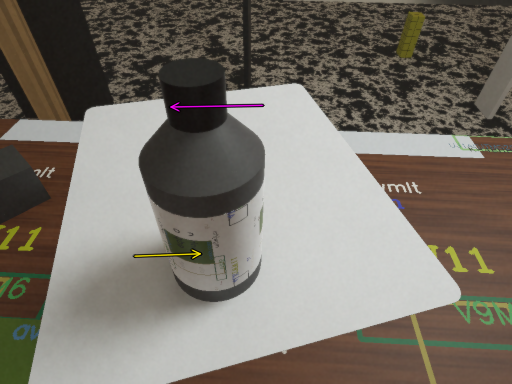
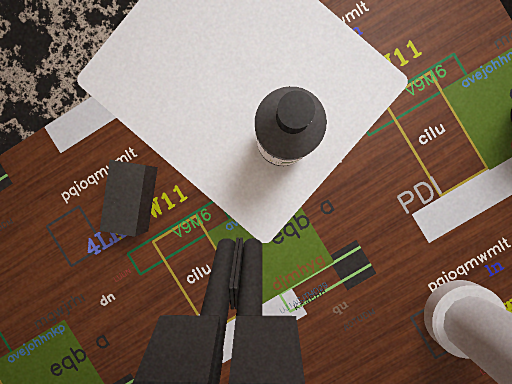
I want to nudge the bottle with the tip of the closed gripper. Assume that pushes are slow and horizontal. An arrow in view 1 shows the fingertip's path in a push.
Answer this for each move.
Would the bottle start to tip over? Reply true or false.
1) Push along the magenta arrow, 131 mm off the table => true
